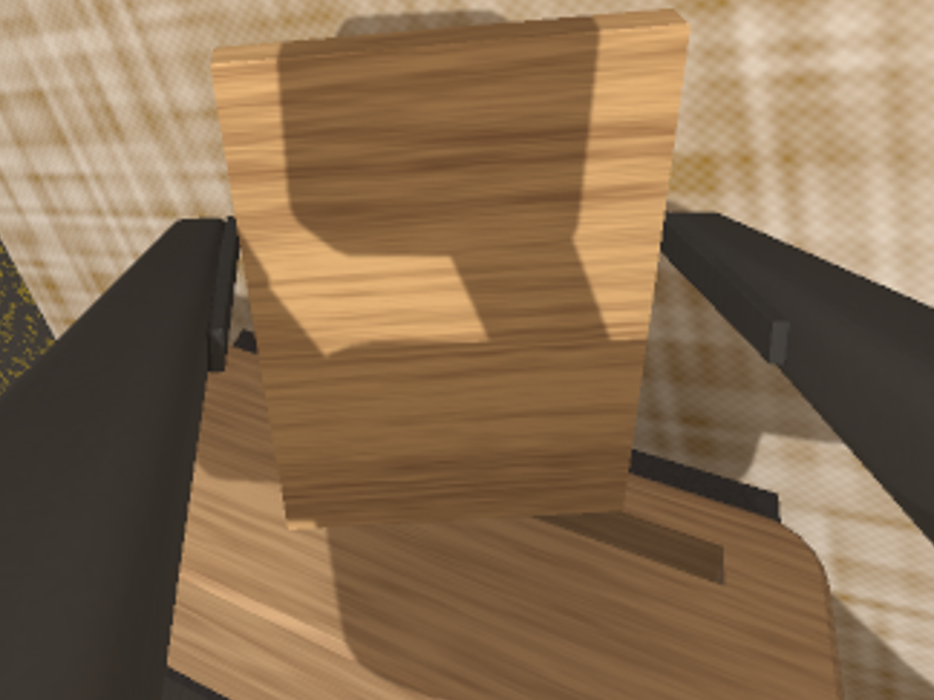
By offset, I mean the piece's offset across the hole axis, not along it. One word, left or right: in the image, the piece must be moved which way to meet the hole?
right
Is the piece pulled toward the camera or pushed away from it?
pulled
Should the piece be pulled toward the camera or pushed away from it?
pushed
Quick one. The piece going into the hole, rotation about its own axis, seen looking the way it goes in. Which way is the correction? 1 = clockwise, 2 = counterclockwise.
1
